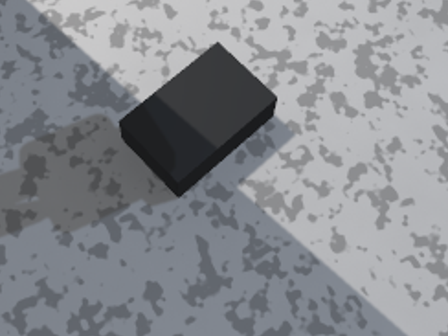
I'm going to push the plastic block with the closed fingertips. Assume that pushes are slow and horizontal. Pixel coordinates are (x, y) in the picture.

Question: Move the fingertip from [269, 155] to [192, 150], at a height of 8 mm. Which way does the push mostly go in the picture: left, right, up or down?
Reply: left

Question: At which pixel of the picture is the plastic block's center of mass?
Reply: [198, 118]

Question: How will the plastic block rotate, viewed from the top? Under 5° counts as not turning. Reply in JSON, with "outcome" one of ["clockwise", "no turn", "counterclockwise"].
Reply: {"outcome": "clockwise"}
